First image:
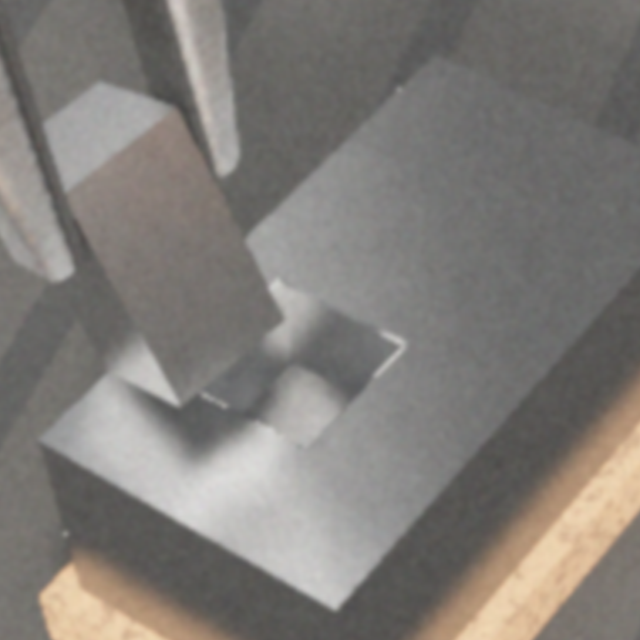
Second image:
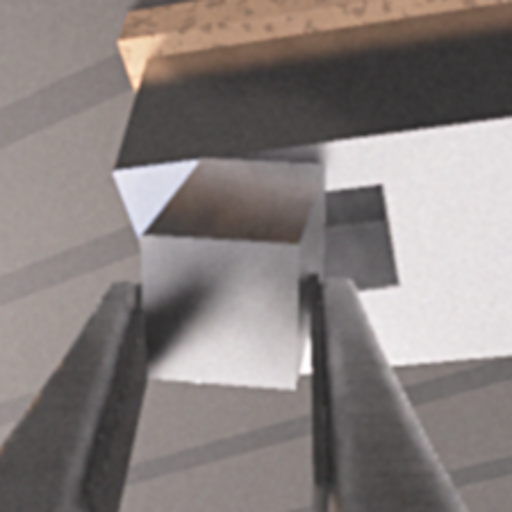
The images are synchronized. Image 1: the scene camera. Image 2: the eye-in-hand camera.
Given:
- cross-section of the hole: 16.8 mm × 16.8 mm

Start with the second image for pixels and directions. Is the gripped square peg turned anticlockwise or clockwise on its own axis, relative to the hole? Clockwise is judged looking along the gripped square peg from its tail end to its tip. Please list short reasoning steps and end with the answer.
Across its tip, its midline runs from [202, 217] to [324, 224]
Matched to the hole, that would run from [203, 228] to [324, 214]
So it's rolled about 10° clockwise
Final answer: Clockwise
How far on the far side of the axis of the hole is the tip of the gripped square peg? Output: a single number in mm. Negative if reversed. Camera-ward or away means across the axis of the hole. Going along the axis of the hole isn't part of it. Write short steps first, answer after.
The second image: tip at [262, 221], hole at [323, 245]
The first image: tip at [195, 345], hole at [292, 361]
Let g be the gap along the axis, d the offset away from the second image's camera, and s the offset to the right in the second image
s ≈ -7.6 mm
In the second image it looks -2.7 mm out along the axis: 0.66 g + 0.75 d + 0.03 s = -2.7
In the first image it looks 3.3 mm out along the axis: 0.66 g - 0.64 d + 0.38 s = 3.3
Solving: g = 3.3 mm, d = -6.2 mm
Final answer: -6.2
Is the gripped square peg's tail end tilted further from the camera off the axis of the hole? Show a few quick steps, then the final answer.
Tip at [262, 221]
20 mm back along its center line: [233, 284]
If it were straight, that would be at [249, 344]
The difference has a component of 48.9 px nearer to the camera
At about 6.78 px/mm, that's 48.9 / 6.78 = 7.2 mm
Its tail end leans asin(7.2 / 20) = 21° that way, so its tip points further from the camera
Final answer: No
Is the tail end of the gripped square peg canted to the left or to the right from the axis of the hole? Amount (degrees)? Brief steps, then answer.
Tip at [262, 221]
20 mm back along its center line: [233, 284]
If it were straight, that would be at [249, 344]
The difference has a component of 18.8 px to the left
At about 9.75 px/mm, that's 18.8 / 9.75 = 1.9 mm
Its tail end leans asin(1.9 / 20) = 5° that way, so its tip points to the right
Final answer: 5° left
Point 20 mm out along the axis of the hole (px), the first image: [271, 231]
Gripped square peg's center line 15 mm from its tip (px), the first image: [134, 233]
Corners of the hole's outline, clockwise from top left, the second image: [243, 202], [381, 185], [399, 286], [272, 299]
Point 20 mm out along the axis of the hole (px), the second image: [319, 365]
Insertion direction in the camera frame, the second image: [0.07, -0.67, 0.74]
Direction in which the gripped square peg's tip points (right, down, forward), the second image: [0.15, -0.35, 0.92]
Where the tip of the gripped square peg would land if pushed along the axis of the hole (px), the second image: [264, 203]
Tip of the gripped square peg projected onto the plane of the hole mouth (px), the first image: [199, 366]
